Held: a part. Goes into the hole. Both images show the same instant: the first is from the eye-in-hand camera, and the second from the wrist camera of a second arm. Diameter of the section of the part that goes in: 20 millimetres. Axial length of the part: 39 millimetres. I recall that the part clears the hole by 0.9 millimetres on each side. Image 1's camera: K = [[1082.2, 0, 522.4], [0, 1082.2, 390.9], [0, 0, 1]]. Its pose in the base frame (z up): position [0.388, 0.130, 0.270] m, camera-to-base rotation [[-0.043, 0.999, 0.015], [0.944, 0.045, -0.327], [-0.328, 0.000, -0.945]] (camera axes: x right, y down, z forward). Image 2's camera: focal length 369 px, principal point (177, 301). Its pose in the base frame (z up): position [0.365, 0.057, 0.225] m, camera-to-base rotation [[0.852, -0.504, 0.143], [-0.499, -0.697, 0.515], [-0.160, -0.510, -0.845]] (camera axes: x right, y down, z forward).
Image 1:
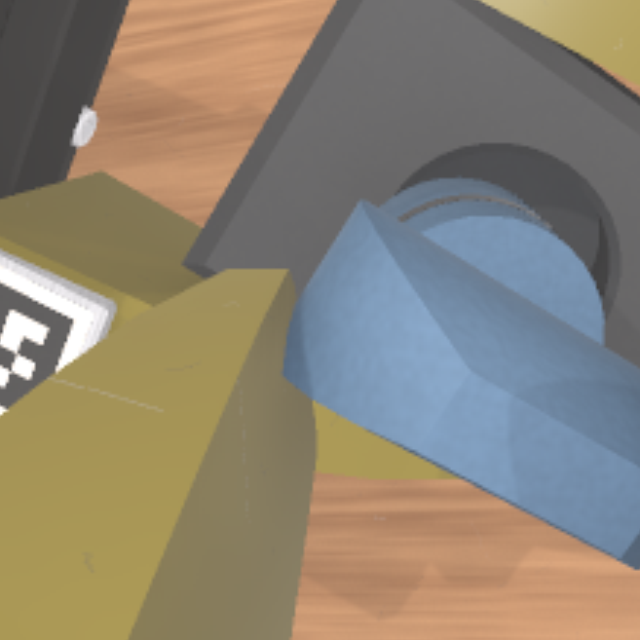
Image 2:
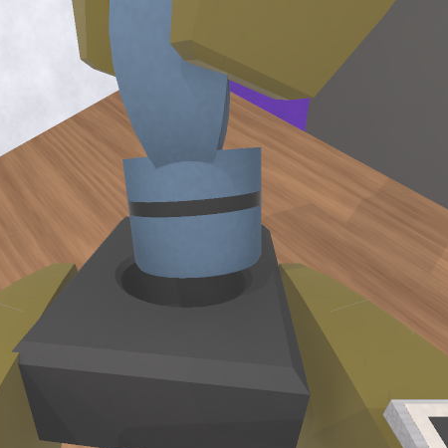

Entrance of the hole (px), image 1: (497, 268)
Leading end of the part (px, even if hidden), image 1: (452, 283)
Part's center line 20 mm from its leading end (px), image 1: (491, 358)
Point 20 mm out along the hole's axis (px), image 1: (495, 341)
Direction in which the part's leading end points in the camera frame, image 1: [-0.21, -0.37, 0.90]
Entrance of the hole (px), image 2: (183, 272)
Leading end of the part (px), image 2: (197, 260)
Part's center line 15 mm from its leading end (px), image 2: (191, 160)
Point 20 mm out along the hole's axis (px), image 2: (187, 149)
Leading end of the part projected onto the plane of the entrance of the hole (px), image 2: (196, 281)
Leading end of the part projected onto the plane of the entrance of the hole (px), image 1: (454, 271)
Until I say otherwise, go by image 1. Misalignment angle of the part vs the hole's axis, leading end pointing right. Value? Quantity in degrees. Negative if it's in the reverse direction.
-11
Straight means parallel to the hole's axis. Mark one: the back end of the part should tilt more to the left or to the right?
left
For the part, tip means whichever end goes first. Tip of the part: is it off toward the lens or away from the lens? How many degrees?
Away from the lens, 2°
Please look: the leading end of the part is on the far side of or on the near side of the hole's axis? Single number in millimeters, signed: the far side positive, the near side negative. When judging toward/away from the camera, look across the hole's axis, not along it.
1
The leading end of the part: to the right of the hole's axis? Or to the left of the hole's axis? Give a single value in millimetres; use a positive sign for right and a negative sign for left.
-4
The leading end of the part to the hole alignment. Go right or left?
Right
